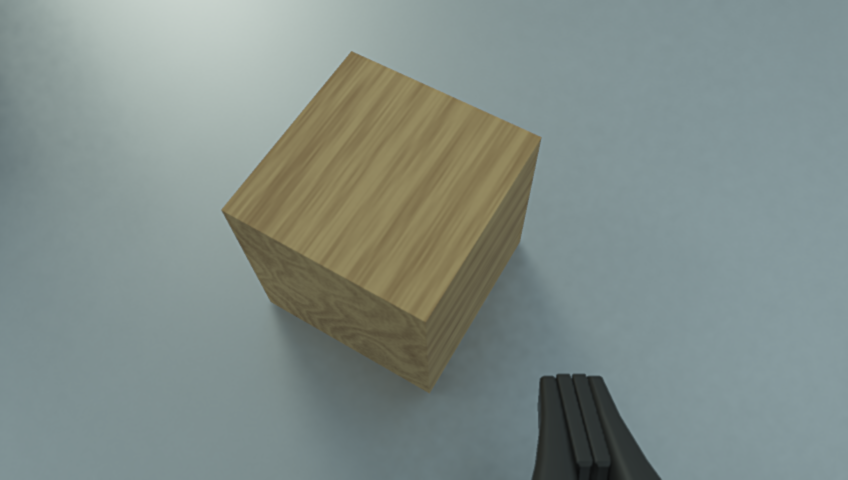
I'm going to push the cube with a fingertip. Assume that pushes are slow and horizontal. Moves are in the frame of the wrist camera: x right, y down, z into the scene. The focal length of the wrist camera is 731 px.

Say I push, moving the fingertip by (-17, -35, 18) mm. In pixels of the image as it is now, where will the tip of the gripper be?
(459, 183)

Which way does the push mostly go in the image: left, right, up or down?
up

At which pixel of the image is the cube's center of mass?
(391, 228)

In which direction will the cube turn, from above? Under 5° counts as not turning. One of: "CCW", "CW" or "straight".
CCW

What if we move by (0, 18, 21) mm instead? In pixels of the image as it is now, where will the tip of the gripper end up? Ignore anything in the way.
(547, 458)

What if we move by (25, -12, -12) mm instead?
(757, 322)

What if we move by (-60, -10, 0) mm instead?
(200, 325)

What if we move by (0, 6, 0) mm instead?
(569, 425)

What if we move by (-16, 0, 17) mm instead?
(466, 370)
